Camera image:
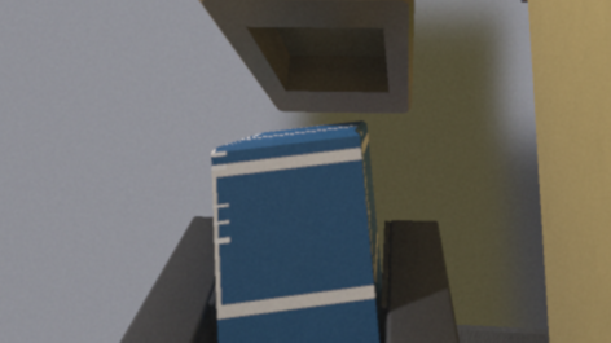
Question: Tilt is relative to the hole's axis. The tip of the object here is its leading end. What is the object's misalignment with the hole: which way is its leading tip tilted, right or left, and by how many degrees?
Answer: Left, 10 degrees

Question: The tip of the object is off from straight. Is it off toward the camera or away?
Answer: toward

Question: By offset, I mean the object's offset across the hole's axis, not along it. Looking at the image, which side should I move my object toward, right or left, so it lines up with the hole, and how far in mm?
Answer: Right, 3 mm

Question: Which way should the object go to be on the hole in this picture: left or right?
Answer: right
